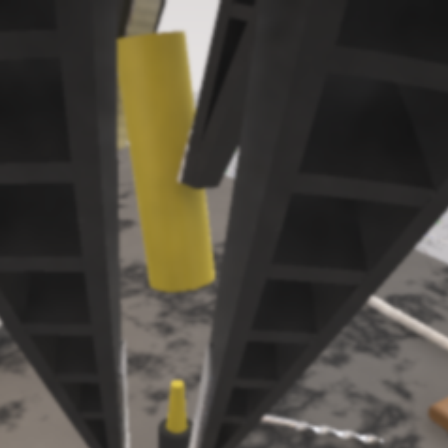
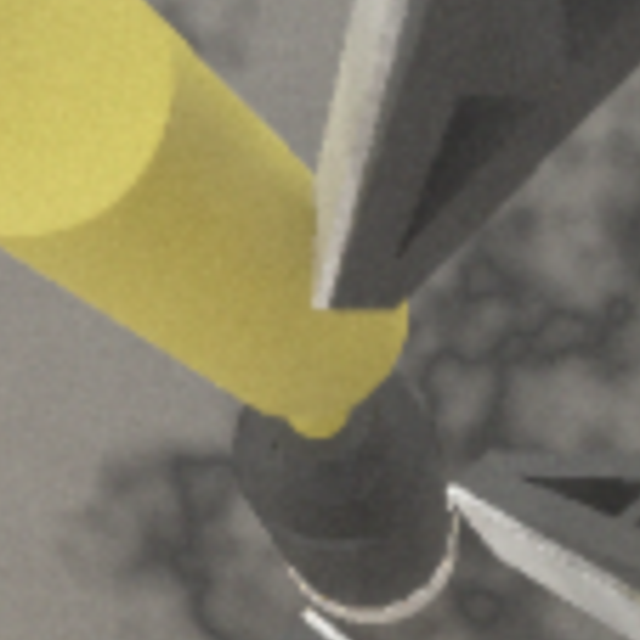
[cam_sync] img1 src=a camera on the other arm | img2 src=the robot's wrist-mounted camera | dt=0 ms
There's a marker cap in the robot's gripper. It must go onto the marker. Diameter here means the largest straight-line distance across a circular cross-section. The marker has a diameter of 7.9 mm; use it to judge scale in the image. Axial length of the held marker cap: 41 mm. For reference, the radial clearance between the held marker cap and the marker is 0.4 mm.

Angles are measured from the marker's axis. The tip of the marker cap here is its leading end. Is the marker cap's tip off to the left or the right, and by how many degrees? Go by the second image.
The right, 10°

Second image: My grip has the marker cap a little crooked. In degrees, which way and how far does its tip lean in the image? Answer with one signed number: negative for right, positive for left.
-10°

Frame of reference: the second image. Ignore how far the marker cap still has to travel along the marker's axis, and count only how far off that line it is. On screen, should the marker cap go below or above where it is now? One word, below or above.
above
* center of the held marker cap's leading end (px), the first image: [182, 281]
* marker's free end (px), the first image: [177, 383]
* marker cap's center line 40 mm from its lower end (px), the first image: [149, 40]
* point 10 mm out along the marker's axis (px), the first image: [178, 336]
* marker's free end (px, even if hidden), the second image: [305, 375]
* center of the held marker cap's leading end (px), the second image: [306, 316]
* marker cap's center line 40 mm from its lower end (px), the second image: [39, 100]
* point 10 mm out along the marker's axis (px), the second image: [291, 340]
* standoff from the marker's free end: 22 mm
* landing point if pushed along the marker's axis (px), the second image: [335, 396]
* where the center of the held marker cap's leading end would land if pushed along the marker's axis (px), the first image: [180, 390]
